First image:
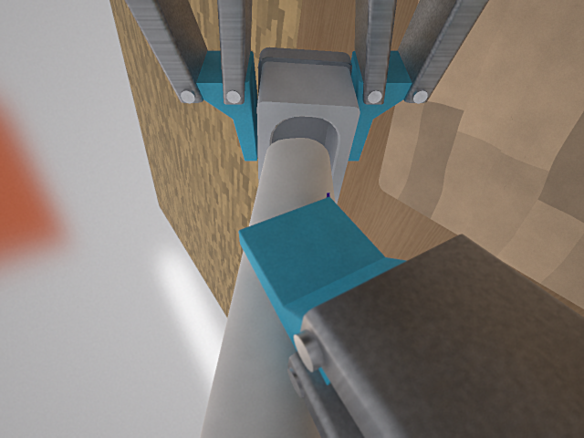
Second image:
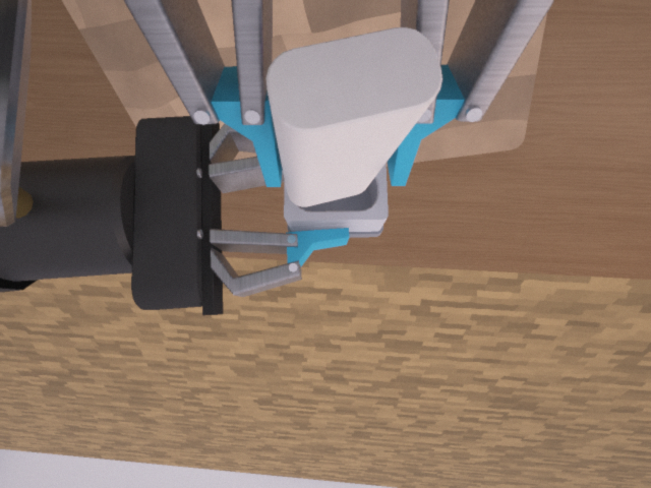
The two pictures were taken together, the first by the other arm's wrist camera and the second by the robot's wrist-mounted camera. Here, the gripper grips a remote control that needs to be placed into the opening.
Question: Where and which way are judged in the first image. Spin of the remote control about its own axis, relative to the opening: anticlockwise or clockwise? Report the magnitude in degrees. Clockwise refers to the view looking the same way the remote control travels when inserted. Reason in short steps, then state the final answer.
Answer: Across its tip, its midline runs from (276, 184) to (331, 182)
Matched to the opening, that would run from (276, 180) to (331, 187)
So it's rolled about 14° anticlockwise
So: Anticlockwise, 14 deg

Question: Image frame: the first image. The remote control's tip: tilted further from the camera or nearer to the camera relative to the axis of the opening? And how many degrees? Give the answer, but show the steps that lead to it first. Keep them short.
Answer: If it were straight, the remote control would be seen about 44° from end-on
It's seen about 48° from end-on
Its rear end leans 48 - 44 = 4° further from the camera, so its tip points nearer to the camera
So: Nearer, 4 deg

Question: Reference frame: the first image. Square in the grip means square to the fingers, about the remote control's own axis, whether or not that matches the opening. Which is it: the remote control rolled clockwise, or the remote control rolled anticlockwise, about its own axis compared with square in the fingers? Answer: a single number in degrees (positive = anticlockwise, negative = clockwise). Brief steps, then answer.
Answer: Across its tip, its midline runs from (276, 184) to (331, 182)
Square in the fingers, that would run from (276, 180) to (331, 187)
So it's rolled about 14° anticlockwise
So: +14

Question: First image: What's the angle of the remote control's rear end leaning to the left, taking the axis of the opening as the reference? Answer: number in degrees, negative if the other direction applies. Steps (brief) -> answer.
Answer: Tip at (303, 183)
50 mm back along its center line: (285, 332)
If it were straight, that would be at (308, 328)
The difference has a component of 24.3 px to the left
At about 4.09 px/mm, that's 24.3 / 4.09 = 5.9 mm
Its rear end leans asin(5.9 / 50) = 7° that way, so its tip points to the right
So: +7

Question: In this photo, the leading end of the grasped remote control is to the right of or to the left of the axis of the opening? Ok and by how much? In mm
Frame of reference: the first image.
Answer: Right, 0.4 mm

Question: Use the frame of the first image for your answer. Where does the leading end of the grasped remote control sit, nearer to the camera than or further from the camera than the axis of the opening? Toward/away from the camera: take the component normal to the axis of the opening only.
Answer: Nearer

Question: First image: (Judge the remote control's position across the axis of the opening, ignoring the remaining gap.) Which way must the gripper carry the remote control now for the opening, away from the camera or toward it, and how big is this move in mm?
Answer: Away from the camera, 4.0 mm.

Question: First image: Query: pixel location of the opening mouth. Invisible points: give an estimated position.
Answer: (302, 169)

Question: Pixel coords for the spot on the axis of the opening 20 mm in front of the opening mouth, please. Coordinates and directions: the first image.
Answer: (303, 208)

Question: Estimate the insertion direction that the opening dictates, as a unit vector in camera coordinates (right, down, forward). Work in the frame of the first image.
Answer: [0.00, -0.77, 0.64]

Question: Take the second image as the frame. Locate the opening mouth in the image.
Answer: (335, 189)

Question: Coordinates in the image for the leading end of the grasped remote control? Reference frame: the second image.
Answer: (327, 181)

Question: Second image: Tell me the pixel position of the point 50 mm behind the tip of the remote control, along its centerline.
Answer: (337, 144)

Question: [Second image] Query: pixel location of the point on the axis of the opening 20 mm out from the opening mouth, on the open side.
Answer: (336, 174)

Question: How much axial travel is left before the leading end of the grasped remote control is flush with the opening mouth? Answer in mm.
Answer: 12.1 mm

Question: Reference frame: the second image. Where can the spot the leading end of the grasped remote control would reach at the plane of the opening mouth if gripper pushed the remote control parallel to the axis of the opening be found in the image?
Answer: (327, 189)

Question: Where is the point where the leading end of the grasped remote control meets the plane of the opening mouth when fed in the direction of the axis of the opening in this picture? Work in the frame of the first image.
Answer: (302, 160)
